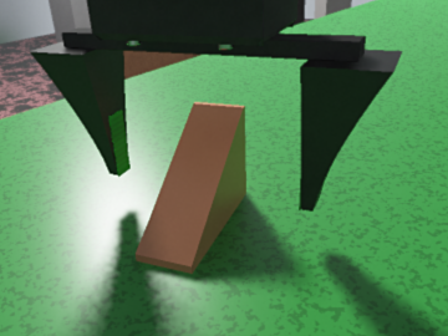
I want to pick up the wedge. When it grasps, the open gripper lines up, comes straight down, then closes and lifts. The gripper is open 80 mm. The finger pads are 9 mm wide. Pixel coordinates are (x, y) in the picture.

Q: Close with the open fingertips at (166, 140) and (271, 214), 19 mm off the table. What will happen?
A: It's held firmly, and lifts cleanly.
